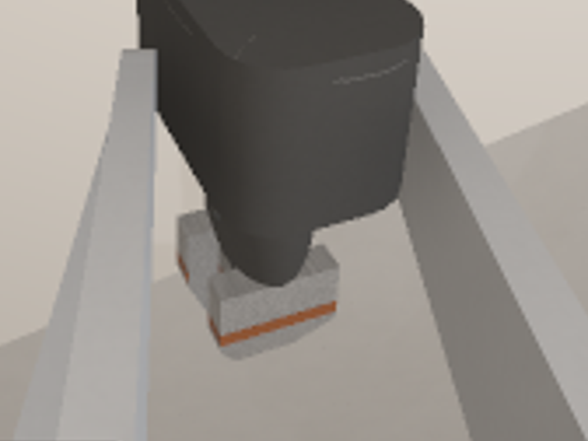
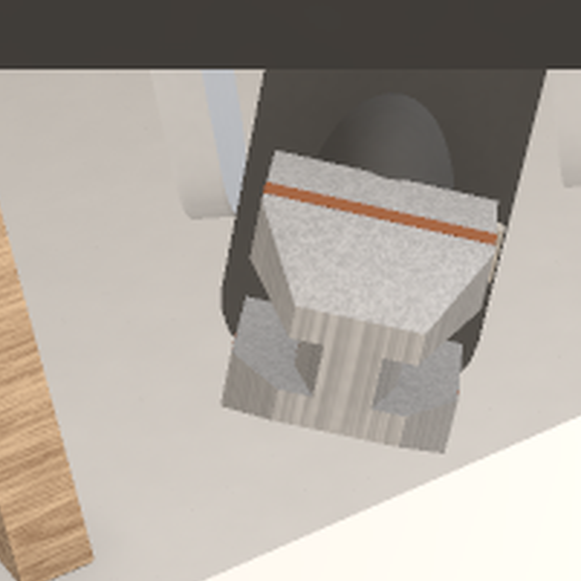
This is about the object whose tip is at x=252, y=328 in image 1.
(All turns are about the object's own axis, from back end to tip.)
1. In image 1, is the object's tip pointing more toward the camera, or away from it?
Away
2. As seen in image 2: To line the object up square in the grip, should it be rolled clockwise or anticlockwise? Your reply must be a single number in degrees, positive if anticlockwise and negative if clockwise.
20
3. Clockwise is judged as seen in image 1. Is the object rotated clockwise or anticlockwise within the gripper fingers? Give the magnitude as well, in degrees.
20 degrees anticlockwise
